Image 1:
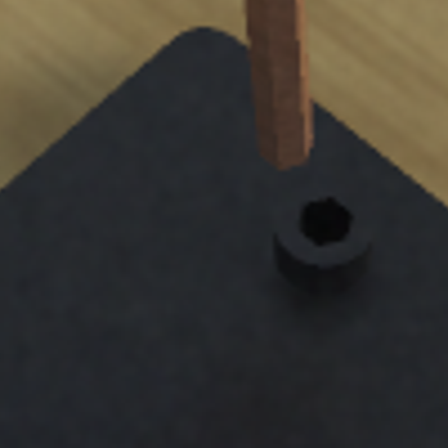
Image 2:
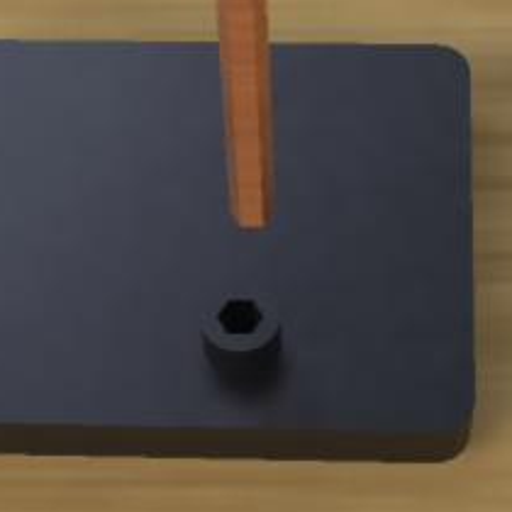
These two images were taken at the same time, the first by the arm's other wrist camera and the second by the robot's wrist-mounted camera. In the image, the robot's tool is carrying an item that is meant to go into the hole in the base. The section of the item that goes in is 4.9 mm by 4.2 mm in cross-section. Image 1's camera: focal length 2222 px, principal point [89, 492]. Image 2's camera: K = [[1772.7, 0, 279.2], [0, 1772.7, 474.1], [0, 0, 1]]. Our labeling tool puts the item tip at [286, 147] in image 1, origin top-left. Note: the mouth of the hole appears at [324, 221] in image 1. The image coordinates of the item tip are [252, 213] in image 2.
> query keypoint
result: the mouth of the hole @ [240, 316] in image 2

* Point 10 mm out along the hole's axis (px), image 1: [328, 166]
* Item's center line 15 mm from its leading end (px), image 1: [279, 59]
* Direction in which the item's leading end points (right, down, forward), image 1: [0.12, 0.34, 0.93]
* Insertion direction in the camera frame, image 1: [0.06, 0.39, 0.92]
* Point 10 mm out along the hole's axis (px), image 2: [235, 268]
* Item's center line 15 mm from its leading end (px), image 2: [247, 118]
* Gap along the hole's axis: 15 mm
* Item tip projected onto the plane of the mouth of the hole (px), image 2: [258, 290]
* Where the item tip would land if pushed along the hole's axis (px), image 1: [283, 234]
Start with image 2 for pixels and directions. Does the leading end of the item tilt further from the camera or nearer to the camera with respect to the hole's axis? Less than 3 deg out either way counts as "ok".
Nearer
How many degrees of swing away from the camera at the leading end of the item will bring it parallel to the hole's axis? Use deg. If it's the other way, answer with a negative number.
4
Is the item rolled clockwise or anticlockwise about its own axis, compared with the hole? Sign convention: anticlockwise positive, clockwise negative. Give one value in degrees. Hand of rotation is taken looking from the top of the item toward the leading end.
1
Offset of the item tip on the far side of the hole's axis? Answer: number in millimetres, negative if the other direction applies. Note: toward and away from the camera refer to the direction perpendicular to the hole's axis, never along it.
3
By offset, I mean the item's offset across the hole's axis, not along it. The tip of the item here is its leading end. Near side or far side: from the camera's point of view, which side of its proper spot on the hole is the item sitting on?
Far side
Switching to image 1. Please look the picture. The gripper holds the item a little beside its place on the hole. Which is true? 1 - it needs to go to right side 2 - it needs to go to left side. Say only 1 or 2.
1
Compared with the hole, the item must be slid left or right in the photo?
Right
